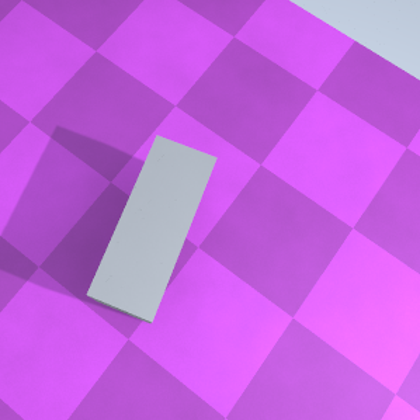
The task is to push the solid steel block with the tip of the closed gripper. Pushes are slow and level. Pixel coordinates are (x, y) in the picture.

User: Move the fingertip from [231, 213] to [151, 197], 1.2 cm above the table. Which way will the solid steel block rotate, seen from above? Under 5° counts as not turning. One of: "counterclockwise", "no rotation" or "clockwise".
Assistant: counterclockwise
